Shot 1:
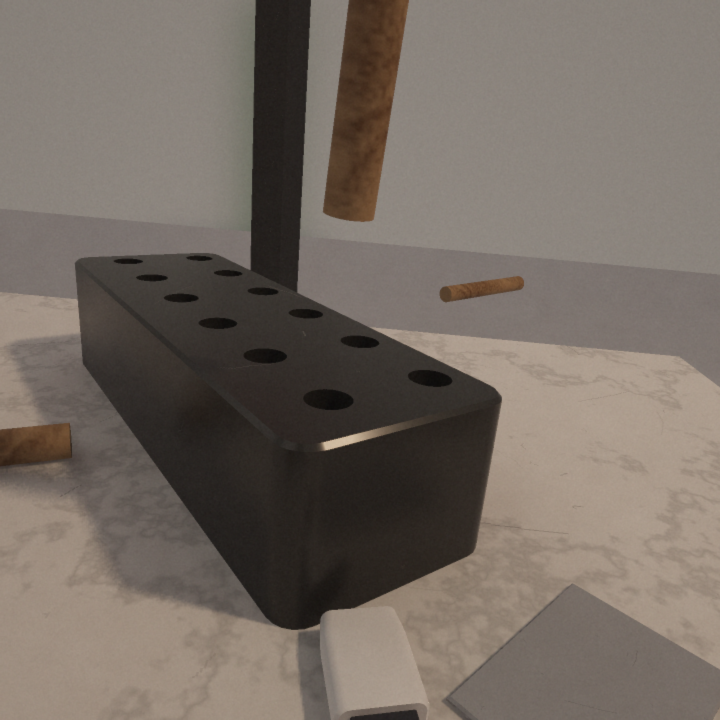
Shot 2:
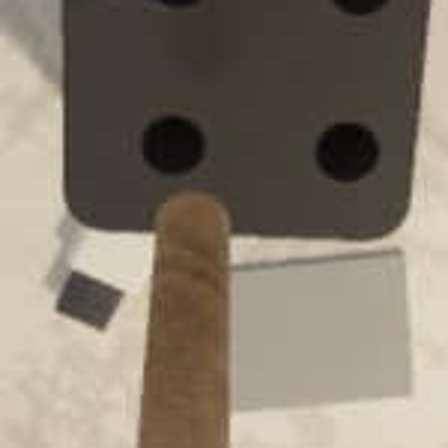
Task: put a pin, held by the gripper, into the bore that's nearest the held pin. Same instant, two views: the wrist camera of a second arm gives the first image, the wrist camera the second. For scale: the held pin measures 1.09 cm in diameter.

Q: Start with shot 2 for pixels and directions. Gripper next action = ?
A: Swing the pin's tail end 6.6 deg closer to the camera, pivoting on its tip. Shift the pin 4 mm left and 4 mm farther from the camera. Then push it straight in.
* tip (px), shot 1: (348, 214)
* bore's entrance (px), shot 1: (328, 399)
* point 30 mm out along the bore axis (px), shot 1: (337, 266)
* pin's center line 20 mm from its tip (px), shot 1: (362, 112)
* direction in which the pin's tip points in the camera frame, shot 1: [-0.15, 0.89, 0.43]
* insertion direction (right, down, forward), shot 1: [-0.08, 0.94, 0.34]
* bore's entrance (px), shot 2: (173, 145)
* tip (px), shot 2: (192, 223)
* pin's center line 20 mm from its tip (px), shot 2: (189, 300)
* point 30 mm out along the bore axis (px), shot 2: (166, 215)
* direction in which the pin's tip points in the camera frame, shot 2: [-0.01, -0.49, 0.87]
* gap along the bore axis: 40 mm
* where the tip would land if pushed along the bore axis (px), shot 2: (197, 128)
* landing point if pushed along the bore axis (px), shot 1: (335, 390)
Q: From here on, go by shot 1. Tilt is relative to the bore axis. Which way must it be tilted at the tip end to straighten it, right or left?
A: right
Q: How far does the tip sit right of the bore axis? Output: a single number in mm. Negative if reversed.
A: 1
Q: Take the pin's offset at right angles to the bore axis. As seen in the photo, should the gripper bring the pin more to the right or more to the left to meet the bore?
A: It should bring it more to the left.
